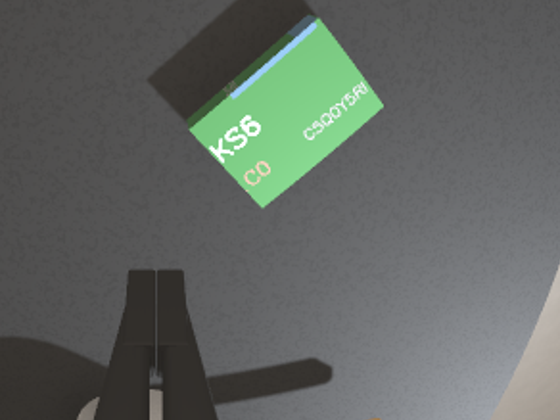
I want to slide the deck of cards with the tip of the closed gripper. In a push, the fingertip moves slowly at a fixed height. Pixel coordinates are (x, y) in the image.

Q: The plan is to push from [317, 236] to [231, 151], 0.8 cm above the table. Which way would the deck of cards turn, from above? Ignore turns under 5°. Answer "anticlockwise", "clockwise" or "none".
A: clockwise
